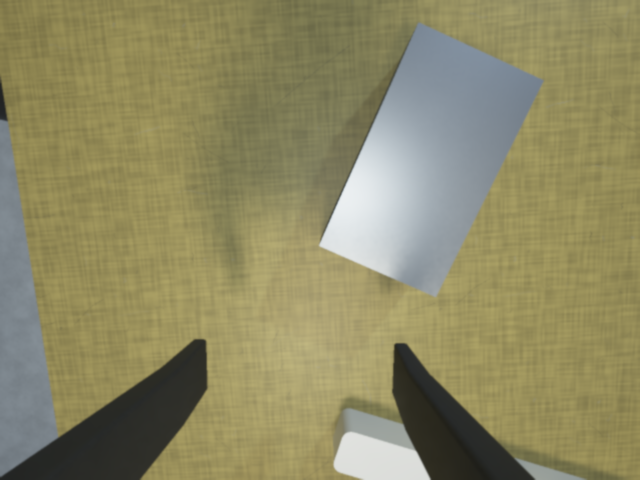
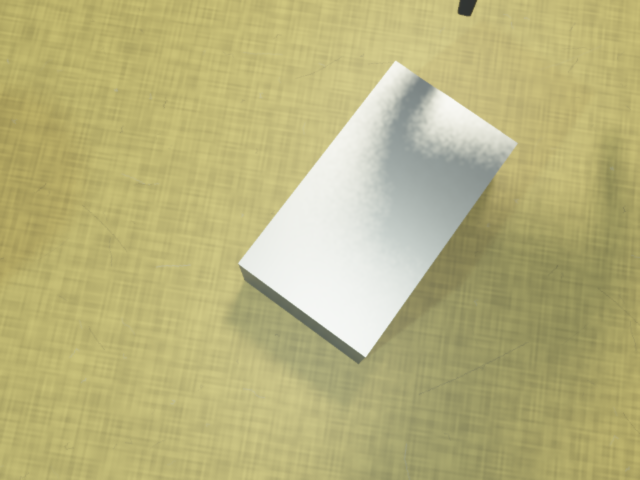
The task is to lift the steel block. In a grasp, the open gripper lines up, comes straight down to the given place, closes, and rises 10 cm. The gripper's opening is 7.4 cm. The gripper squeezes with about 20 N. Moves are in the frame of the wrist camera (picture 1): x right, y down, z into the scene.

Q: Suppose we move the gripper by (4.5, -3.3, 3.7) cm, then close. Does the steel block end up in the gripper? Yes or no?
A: No
